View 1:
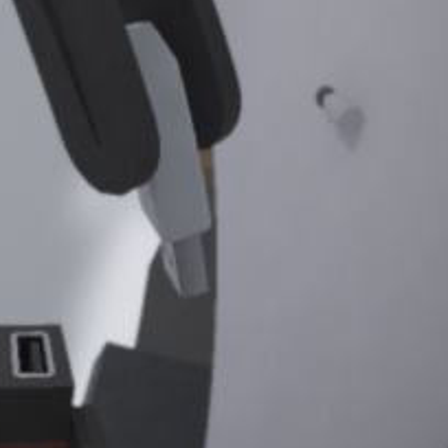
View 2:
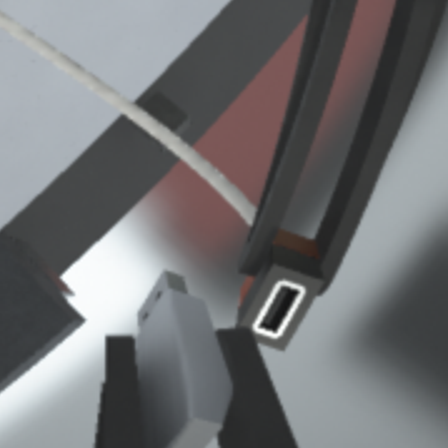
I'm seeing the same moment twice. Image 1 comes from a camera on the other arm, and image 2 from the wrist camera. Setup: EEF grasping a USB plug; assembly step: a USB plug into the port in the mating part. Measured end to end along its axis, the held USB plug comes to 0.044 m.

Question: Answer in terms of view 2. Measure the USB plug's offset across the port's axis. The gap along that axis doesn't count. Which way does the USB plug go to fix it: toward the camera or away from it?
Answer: Away from the camera, 6.3 mm.
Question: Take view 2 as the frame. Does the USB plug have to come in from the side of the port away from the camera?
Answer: No
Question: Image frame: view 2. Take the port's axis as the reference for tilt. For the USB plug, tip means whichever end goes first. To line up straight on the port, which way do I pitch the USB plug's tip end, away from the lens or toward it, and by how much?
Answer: Away from the lens, 3°
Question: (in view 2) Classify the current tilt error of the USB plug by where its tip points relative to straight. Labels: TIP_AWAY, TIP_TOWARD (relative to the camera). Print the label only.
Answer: TIP_TOWARD
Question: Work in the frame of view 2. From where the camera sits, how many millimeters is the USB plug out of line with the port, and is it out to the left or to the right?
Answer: 25.2 mm, to the left
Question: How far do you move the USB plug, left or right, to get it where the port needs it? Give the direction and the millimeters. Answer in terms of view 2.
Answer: 25.2 mm right
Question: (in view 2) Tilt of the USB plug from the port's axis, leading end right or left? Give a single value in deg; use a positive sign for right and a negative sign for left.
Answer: -16
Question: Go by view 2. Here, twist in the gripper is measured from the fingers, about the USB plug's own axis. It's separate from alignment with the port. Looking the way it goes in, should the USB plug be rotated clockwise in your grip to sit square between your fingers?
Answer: No
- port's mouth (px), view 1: (31, 353)
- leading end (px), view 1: (185, 278)
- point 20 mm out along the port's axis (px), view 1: (37, 250)
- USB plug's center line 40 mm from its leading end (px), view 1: (135, 53)
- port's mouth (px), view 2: (279, 309)
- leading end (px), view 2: (159, 295)
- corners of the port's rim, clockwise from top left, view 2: (281, 283), (301, 290), (276, 334), (256, 327)
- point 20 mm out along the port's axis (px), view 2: (279, 354)
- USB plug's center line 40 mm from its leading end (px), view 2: (185, 426)
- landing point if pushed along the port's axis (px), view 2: (170, 271)
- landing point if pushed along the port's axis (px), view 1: (175, 340)
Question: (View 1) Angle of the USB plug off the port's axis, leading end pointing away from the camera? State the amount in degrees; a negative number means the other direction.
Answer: 6
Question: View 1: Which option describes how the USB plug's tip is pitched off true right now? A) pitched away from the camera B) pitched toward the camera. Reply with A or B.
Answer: A
